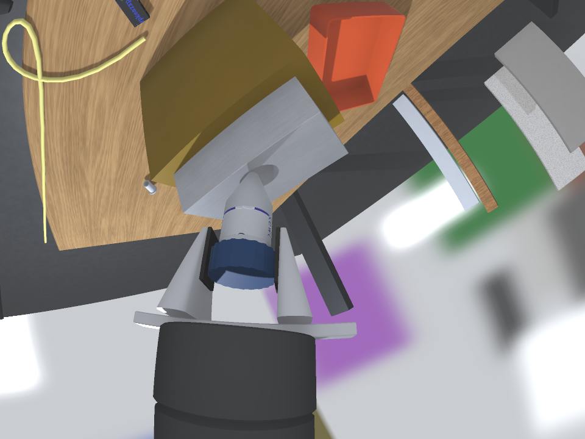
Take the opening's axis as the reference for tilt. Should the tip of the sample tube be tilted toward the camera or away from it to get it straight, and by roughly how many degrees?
Toward the camera, 17°

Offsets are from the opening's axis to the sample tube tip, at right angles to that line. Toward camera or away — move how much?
11.2 mm away from the camera.

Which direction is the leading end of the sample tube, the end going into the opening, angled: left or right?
right

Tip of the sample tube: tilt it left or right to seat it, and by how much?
Left by 22°

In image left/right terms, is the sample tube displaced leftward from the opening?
Yes

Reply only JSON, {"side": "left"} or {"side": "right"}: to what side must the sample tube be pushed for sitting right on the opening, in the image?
{"side": "right"}
